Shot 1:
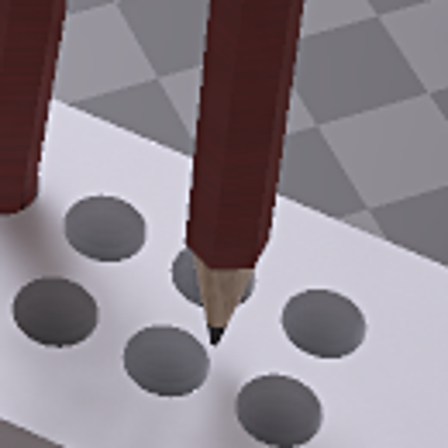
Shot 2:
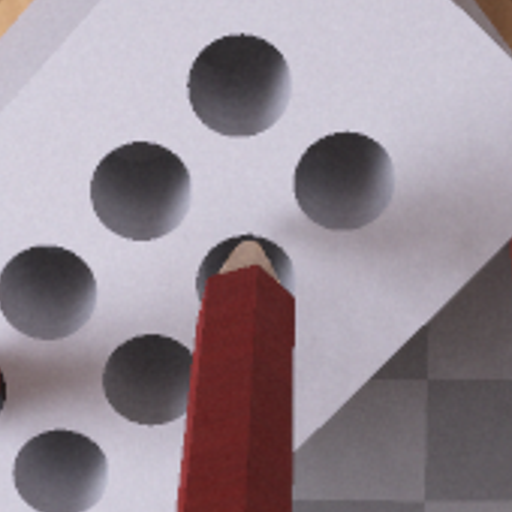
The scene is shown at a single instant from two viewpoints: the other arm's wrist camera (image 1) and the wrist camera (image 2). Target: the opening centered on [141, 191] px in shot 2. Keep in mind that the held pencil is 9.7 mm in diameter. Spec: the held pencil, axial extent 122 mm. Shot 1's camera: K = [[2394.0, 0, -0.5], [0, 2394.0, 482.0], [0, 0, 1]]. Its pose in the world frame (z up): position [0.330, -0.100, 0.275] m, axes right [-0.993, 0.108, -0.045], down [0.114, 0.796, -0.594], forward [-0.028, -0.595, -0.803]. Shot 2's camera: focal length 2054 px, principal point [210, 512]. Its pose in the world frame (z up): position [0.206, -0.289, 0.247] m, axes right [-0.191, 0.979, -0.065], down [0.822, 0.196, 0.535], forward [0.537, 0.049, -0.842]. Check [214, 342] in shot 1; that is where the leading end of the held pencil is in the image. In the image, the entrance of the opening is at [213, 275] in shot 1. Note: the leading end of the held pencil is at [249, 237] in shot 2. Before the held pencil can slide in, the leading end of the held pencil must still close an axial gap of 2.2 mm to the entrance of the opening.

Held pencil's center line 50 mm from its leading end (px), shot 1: [253, 32]
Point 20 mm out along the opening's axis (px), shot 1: [243, 170]
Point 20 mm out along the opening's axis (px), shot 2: [143, 255]
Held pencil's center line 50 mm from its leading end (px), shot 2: [235, 472]
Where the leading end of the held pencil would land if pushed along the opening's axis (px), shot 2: [248, 230]
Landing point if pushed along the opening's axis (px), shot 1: [211, 353]

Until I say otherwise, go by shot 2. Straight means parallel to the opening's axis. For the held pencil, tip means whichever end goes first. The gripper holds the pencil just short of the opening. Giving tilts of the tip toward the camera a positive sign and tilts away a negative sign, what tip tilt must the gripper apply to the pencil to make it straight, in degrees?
-3°

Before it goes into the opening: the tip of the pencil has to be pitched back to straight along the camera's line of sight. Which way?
Away from the lens

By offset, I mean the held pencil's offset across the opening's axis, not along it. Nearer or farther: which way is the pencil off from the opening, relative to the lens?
Farther

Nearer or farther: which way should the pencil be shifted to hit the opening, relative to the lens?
Nearer

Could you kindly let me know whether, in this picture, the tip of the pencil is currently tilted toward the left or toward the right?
The tip is tilted toward the right.

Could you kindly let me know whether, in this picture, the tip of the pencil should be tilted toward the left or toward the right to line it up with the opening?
The tip should be tilted toward the left.

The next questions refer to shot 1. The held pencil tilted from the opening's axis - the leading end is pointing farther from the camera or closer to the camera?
Closer

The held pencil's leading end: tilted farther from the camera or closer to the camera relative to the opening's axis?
Closer
